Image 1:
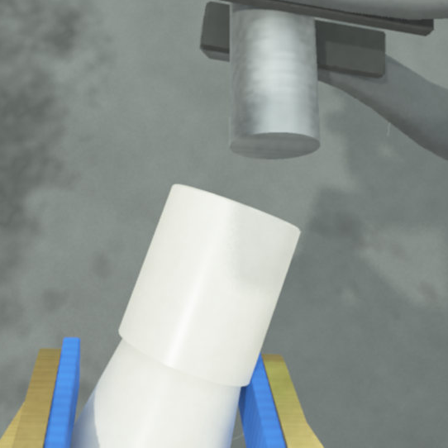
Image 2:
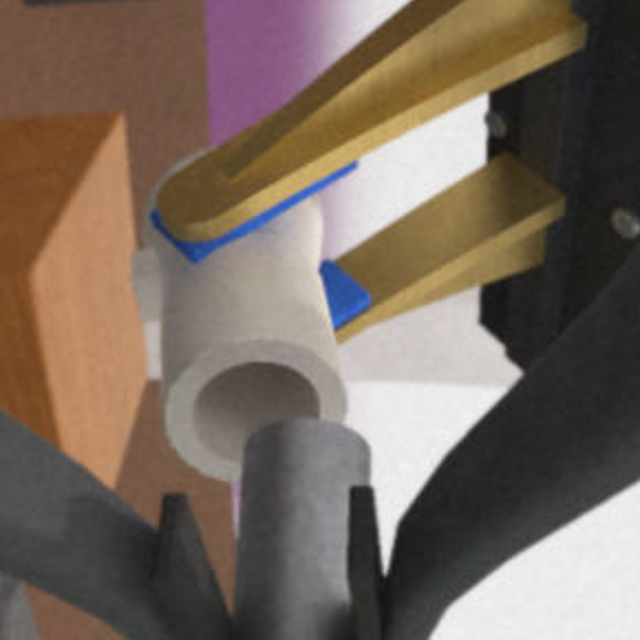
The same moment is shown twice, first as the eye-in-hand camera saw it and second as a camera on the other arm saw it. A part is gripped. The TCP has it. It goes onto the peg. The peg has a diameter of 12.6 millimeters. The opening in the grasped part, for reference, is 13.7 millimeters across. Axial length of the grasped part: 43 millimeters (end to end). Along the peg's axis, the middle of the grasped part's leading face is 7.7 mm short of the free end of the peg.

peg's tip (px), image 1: [274, 146]
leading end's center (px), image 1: [236, 207]
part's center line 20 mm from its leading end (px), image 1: [189, 338]
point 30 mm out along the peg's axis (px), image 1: [279, 374]
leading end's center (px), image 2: [256, 414]
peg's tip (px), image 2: [307, 453]
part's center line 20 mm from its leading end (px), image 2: [243, 313]
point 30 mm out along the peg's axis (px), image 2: [320, 229]
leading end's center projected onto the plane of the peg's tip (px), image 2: [251, 476]
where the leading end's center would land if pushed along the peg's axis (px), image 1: [236, 157]
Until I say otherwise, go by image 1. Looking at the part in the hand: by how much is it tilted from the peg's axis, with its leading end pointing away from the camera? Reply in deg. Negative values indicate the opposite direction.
-7
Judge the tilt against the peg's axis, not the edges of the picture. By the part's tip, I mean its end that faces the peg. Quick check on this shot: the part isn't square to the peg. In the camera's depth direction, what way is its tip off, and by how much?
Toward the camera, 7°
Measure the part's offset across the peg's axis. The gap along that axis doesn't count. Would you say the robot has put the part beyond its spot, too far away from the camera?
Yes
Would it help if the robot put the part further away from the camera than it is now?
No
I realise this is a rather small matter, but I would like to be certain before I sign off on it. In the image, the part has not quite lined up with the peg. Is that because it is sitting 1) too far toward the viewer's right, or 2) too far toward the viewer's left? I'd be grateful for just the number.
2
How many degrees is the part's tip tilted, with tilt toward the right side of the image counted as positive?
20°
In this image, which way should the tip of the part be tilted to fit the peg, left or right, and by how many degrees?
Left, 20 degrees
